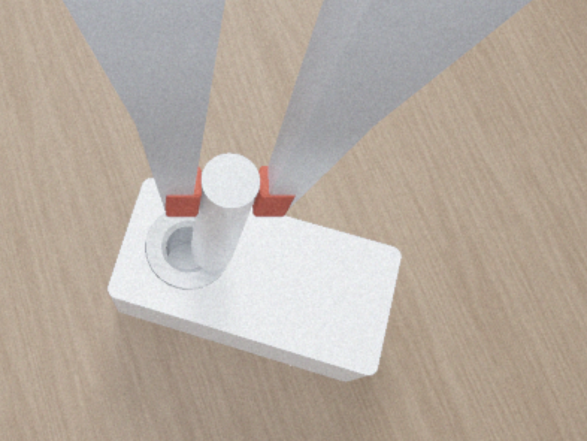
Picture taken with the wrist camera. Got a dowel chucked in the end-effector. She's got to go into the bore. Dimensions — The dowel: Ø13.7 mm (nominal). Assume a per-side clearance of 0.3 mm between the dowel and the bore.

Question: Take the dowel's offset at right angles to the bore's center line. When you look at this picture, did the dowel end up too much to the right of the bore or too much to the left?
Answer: right
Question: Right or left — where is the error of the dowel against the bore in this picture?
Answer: Right
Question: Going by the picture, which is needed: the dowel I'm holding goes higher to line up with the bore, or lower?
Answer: higher
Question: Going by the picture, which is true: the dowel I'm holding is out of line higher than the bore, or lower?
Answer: lower
